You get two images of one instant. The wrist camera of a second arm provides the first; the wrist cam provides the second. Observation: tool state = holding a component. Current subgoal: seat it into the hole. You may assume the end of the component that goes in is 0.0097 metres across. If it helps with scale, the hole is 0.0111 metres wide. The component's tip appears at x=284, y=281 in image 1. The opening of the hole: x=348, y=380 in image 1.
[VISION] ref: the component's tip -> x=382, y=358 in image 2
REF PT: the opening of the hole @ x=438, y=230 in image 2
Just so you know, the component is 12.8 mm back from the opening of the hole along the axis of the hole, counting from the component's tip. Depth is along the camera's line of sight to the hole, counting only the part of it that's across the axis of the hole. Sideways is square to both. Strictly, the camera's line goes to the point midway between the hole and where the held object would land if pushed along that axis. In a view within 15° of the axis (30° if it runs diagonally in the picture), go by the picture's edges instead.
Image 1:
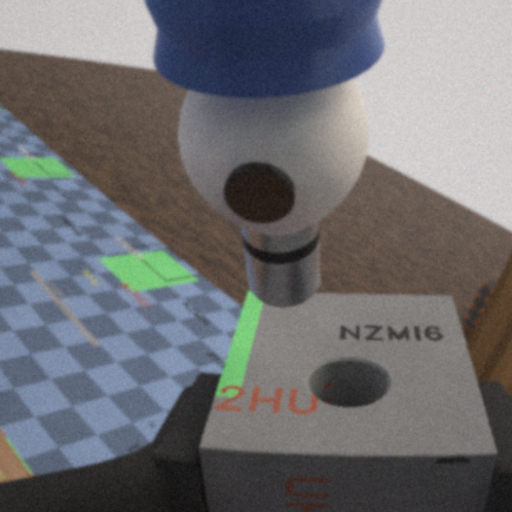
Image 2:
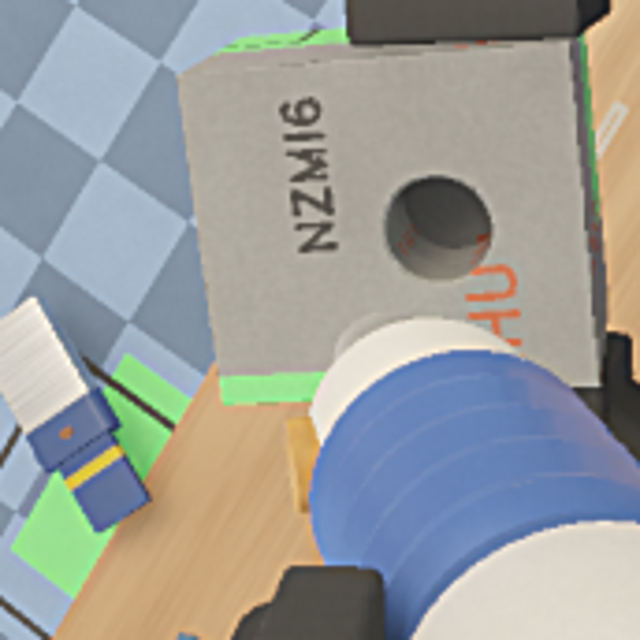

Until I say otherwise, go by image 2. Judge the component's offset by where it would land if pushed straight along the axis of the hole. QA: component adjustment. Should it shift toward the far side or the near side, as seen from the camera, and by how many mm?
Near side, 10.1 mm
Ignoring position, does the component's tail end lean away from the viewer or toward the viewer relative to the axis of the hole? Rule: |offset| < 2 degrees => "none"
Toward
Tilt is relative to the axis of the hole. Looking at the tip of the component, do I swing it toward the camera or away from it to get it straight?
Toward
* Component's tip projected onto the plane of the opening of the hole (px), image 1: x=286, y=359
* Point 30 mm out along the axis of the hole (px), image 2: x=390, y=324
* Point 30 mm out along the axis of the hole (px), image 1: x=354, y=171
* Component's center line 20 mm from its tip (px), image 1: x=275, y=161
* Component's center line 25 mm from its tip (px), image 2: x=435, y=449
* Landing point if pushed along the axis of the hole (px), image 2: x=403, y=317
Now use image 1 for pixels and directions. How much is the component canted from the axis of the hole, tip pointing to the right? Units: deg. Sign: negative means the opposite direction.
1
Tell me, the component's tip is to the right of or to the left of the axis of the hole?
Left
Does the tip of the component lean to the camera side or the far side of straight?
It leans to the far side, by 20°.
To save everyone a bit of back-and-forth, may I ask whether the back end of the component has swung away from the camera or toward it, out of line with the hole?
Toward
